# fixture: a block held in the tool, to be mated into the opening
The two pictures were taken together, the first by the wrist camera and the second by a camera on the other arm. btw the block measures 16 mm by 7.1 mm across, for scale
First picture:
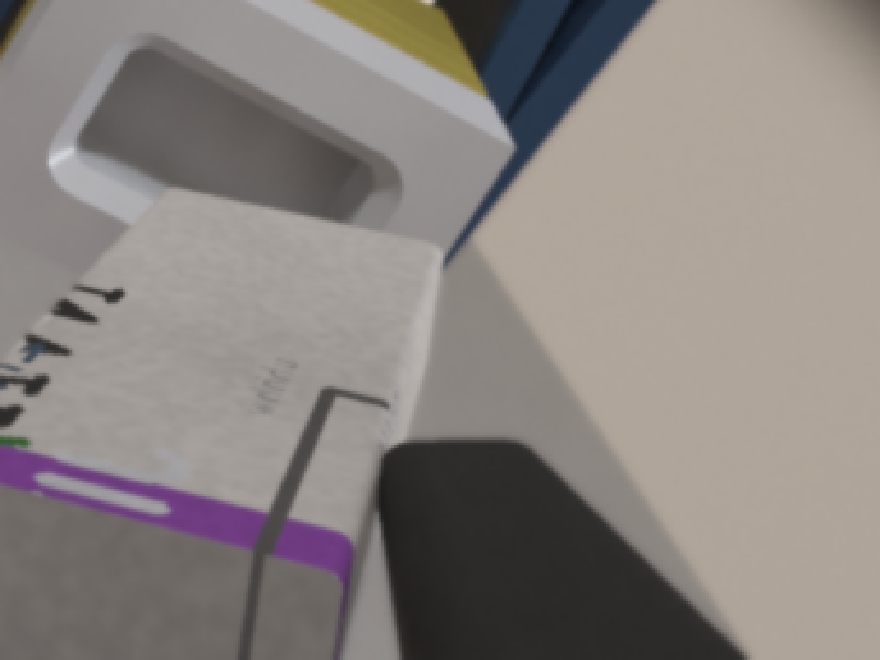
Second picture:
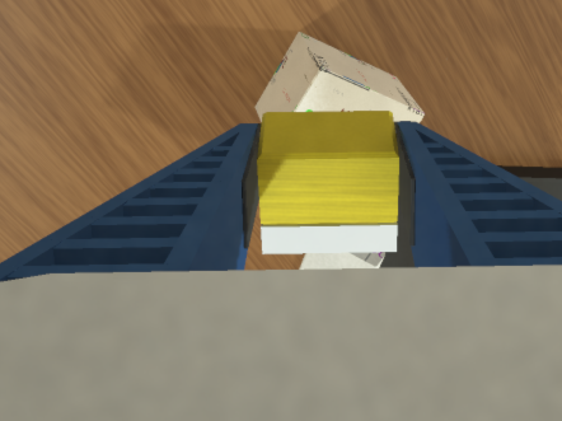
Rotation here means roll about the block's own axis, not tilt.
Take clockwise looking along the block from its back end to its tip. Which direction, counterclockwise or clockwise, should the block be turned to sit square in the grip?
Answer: Counterclockwise
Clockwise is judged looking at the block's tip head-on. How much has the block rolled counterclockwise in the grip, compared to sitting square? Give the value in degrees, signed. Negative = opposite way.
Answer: 10
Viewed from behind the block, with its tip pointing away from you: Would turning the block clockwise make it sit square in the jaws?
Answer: No
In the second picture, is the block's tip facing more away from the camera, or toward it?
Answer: Toward
